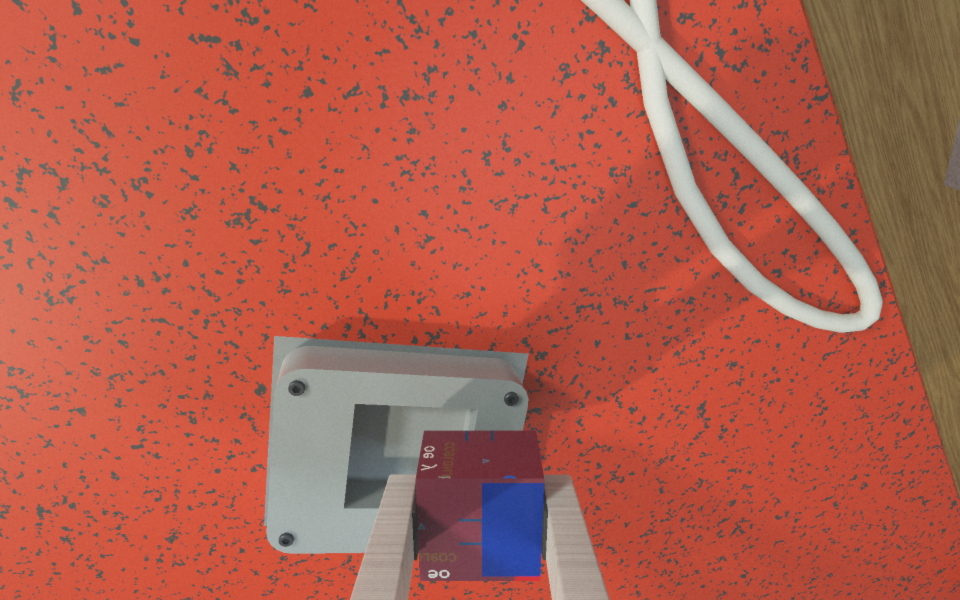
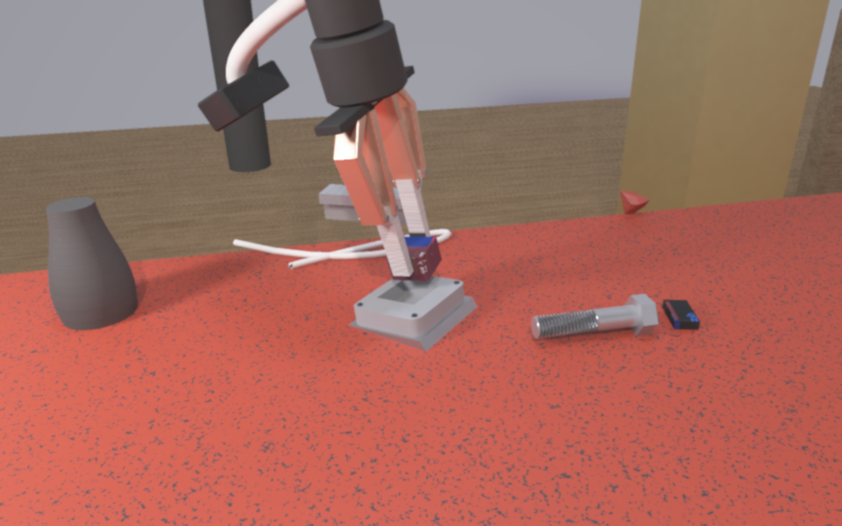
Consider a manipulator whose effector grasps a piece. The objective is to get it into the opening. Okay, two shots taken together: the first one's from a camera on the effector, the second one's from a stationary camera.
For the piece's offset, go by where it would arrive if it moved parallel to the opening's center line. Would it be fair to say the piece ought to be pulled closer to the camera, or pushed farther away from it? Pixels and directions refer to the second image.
pulled
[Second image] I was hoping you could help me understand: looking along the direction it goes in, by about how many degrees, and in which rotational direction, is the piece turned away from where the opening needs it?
9.3° counterclockwise
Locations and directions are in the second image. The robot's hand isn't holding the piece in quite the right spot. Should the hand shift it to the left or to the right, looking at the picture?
It should shift it to the left.
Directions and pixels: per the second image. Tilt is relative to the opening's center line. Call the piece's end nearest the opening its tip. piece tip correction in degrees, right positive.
-7.0
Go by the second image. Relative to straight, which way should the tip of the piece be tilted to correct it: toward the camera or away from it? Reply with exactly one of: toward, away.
toward
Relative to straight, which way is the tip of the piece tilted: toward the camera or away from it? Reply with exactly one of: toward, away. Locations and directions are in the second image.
away
